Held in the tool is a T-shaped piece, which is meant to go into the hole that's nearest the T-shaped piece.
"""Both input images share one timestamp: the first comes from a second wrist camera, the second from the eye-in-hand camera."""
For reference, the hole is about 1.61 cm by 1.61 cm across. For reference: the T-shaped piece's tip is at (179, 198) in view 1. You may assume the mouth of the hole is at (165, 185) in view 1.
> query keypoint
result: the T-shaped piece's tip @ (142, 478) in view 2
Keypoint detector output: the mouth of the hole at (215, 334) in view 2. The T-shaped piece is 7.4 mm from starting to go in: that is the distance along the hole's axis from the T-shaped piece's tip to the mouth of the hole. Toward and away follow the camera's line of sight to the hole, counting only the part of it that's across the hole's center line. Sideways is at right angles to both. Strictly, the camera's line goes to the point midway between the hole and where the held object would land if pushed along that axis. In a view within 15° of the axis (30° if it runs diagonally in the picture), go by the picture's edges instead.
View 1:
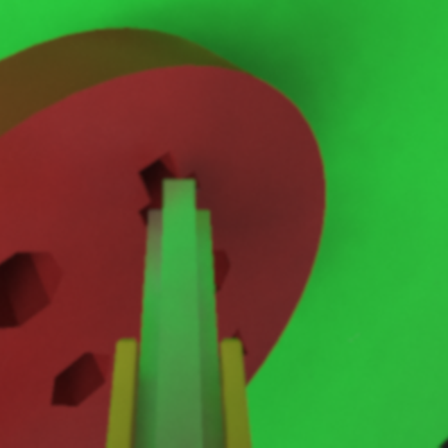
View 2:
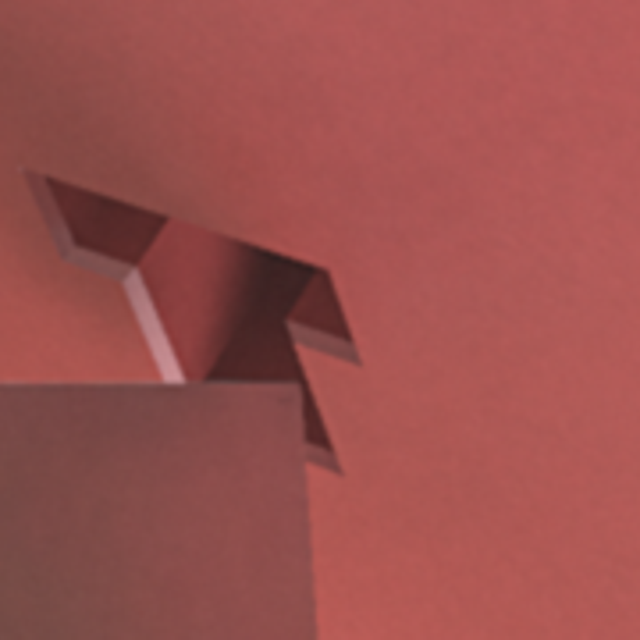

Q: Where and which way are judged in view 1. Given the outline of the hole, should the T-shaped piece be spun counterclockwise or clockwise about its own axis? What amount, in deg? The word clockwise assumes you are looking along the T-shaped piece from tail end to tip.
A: counterclockwise, 15 degrees

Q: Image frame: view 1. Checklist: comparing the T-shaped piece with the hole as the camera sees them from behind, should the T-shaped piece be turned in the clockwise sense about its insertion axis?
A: No

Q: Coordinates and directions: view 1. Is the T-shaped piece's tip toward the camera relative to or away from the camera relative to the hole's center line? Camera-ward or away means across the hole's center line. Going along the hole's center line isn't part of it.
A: toward

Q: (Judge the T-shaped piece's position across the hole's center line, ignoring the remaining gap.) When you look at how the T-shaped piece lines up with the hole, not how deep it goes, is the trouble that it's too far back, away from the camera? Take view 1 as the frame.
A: No

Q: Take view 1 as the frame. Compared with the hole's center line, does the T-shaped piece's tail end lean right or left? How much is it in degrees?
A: left, 33 degrees

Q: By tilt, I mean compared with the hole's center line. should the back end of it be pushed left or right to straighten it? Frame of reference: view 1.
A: right
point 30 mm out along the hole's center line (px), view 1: (241, 269)
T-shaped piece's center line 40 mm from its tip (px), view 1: (179, 405)
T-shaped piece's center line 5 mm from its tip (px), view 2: (142, 572)
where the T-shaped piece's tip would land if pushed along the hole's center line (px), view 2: (222, 352)
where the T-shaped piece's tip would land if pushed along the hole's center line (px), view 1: (163, 181)
